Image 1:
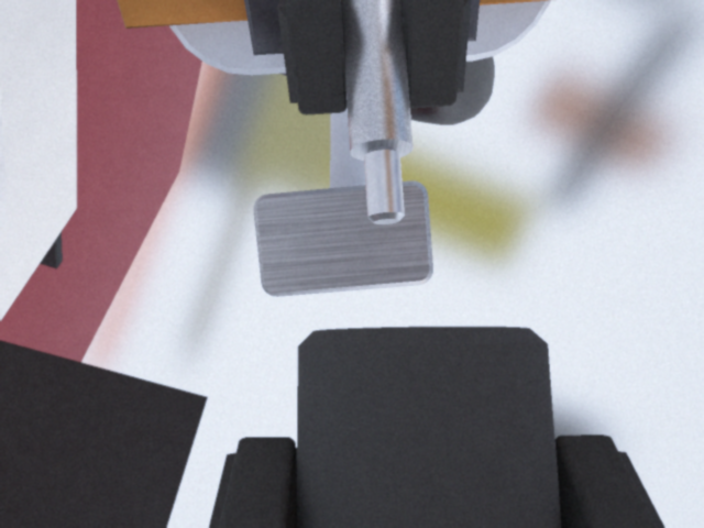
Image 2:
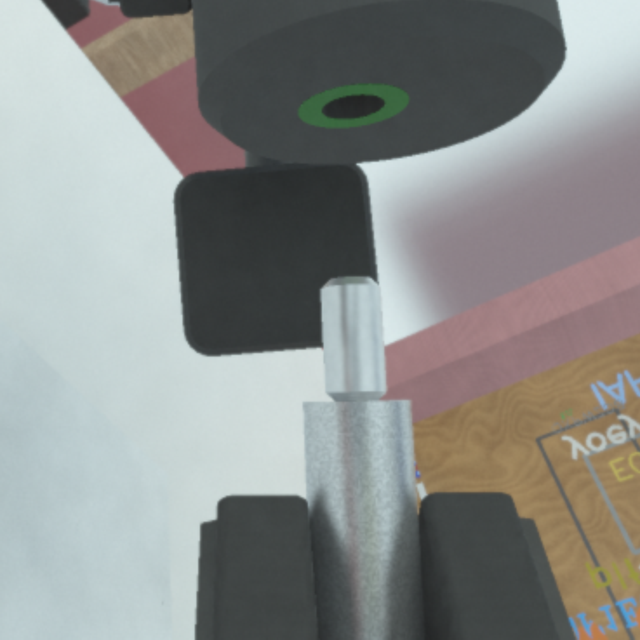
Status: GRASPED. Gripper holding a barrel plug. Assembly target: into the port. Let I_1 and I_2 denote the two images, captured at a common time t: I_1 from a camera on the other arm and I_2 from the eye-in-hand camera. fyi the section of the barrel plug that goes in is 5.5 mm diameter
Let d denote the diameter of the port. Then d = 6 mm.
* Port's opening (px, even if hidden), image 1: (399, 330)
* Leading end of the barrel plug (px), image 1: (386, 221)
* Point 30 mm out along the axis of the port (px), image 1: (394, 140)
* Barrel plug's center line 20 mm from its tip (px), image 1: (377, 94)
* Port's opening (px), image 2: (353, 106)
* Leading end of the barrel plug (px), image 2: (350, 279)
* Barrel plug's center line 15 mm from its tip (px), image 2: (358, 447)
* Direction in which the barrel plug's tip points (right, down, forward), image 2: [-0.02, -0.98, 0.22]
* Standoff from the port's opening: 0.016 m
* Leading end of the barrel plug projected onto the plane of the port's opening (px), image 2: (332, 117)
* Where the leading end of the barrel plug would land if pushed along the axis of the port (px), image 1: (388, 330)
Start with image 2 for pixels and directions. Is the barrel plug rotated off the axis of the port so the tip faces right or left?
Right
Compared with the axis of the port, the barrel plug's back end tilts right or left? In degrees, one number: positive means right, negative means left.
-3
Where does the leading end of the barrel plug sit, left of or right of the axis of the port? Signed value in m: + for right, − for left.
-0.002
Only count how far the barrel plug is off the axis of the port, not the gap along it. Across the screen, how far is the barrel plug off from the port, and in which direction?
2 mm to the left
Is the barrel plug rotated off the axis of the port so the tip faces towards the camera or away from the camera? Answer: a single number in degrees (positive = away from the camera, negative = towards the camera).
-2
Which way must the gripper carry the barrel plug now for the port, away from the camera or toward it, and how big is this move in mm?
Toward the camera, 2 mm.
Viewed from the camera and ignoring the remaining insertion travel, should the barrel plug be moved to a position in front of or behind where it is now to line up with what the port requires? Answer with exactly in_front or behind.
in_front
